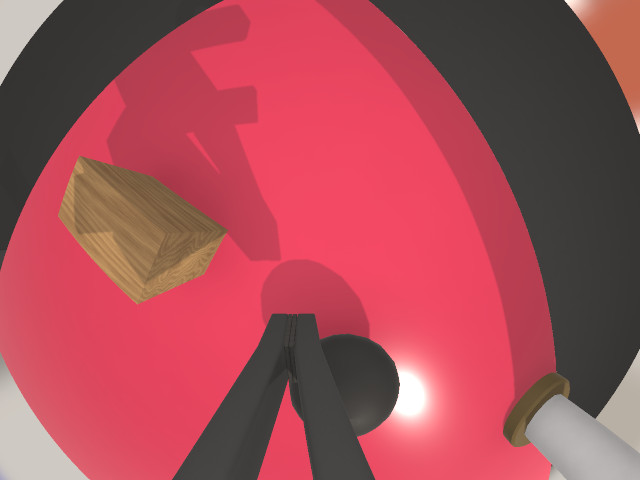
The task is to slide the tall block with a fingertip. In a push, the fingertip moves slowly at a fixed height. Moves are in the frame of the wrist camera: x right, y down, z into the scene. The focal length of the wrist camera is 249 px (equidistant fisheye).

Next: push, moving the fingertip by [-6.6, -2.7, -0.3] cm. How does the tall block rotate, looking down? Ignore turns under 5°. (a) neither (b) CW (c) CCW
b

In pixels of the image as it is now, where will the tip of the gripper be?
[155, 265]

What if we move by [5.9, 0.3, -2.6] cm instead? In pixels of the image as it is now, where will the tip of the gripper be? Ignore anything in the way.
[454, 355]

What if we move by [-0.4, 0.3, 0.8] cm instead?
[286, 331]

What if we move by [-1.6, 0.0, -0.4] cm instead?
[255, 334]

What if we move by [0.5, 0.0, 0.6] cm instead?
[306, 327]
